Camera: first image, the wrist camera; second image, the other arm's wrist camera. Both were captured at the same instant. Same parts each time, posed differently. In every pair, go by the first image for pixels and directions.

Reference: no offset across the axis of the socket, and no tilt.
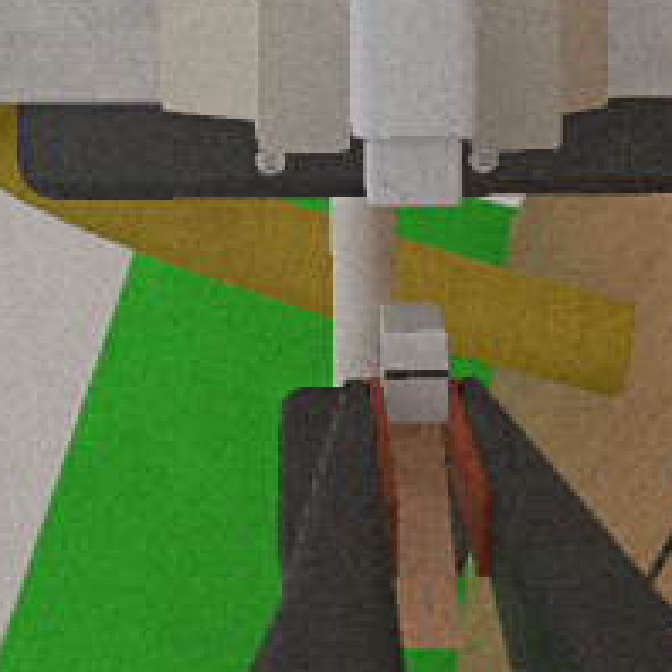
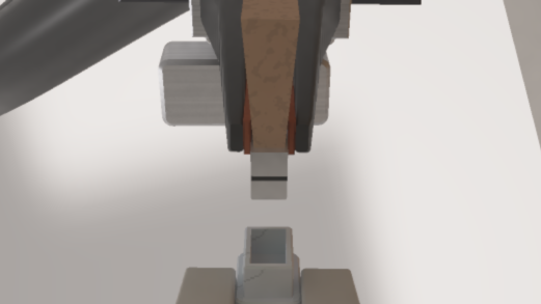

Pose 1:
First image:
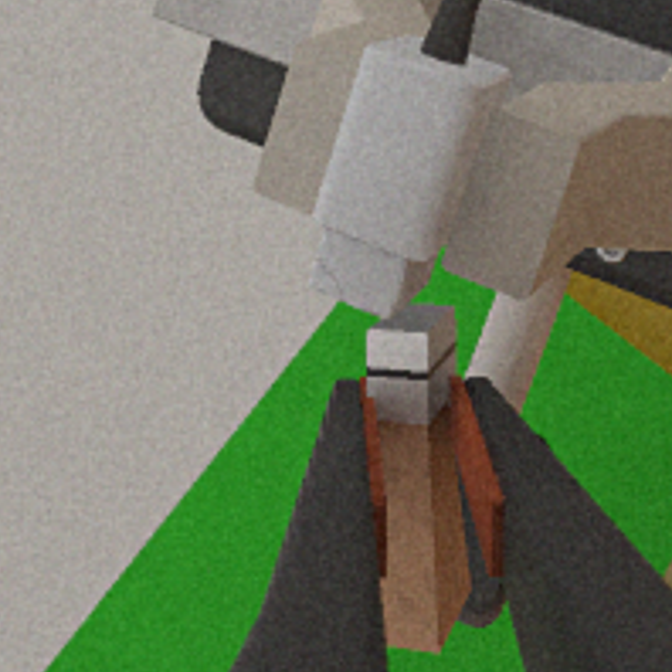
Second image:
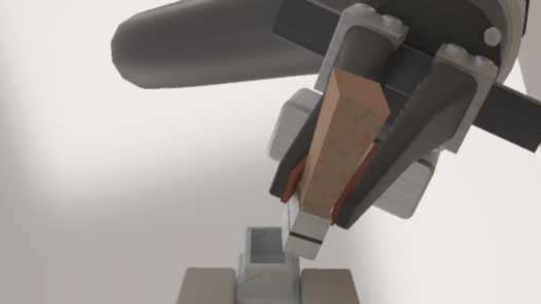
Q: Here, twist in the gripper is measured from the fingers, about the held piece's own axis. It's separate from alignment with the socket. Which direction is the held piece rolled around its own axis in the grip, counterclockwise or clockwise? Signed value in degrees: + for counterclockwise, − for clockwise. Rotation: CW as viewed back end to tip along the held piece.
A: 18.7
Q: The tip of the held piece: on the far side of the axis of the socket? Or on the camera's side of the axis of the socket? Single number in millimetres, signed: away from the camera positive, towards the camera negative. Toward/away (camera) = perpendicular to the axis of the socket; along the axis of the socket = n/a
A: -0.9
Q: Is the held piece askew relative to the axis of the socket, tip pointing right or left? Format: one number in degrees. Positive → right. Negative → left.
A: -18.2
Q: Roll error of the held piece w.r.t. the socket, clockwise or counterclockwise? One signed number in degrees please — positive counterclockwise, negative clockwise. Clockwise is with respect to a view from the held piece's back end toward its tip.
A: 0.1
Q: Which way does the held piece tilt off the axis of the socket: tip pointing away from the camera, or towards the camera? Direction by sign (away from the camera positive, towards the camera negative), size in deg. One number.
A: 4.4
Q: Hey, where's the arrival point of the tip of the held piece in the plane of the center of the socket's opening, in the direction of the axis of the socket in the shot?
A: (416, 306)

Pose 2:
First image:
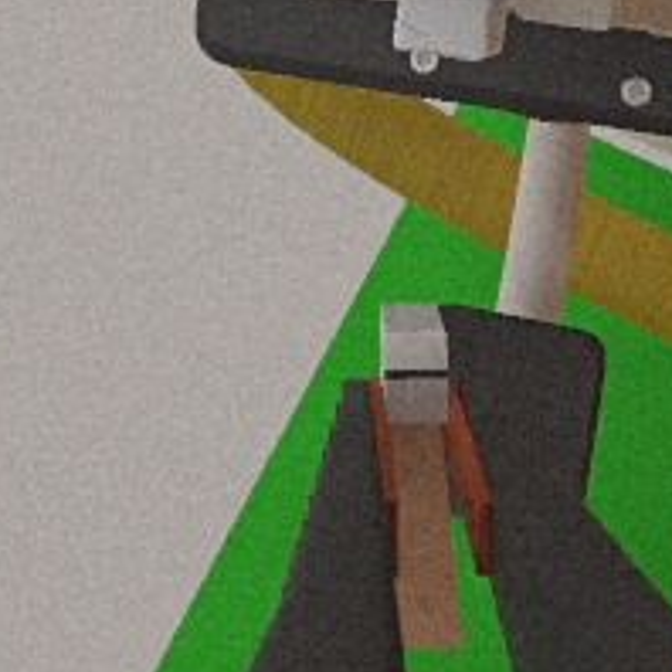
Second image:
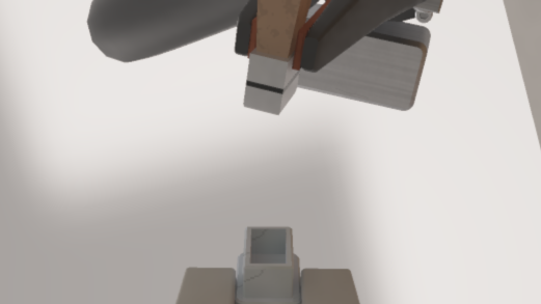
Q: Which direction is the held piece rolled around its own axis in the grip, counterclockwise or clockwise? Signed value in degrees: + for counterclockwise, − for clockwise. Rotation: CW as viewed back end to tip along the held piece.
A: 0.0
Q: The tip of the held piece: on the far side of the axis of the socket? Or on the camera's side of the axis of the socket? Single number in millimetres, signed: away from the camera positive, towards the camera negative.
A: -1.5
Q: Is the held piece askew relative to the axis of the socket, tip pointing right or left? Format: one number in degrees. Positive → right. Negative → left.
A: -8.1
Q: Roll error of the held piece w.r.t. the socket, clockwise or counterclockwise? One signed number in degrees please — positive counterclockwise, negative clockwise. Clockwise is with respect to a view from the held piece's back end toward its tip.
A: -14.5
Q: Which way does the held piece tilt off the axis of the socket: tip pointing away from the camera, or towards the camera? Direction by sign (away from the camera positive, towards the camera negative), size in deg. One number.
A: 0.9
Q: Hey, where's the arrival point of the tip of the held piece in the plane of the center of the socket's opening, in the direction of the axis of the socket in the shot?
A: (447, 52)

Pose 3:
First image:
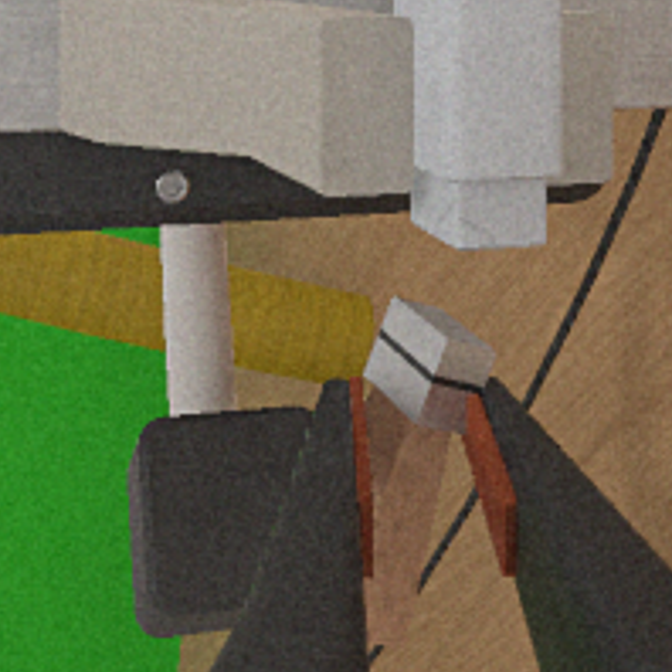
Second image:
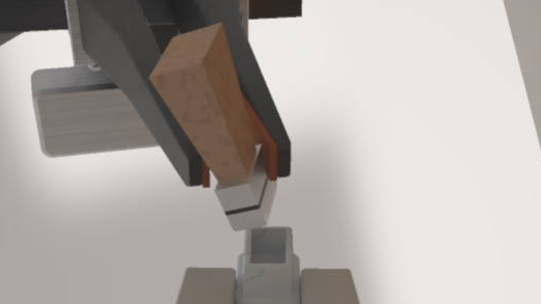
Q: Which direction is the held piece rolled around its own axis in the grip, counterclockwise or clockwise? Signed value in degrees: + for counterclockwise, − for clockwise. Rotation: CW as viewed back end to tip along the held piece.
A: -24.9
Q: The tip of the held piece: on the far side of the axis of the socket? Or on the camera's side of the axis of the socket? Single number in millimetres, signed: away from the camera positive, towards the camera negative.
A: 2.6
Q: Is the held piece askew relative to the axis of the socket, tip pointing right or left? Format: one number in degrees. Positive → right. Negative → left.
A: 20.7
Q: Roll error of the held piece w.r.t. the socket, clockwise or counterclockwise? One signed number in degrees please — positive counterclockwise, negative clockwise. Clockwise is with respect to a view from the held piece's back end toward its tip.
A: -10.3
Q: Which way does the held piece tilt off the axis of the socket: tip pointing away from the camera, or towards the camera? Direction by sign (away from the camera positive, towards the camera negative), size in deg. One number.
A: 2.9
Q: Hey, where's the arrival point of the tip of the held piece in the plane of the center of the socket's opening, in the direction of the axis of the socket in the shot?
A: (443, 228)
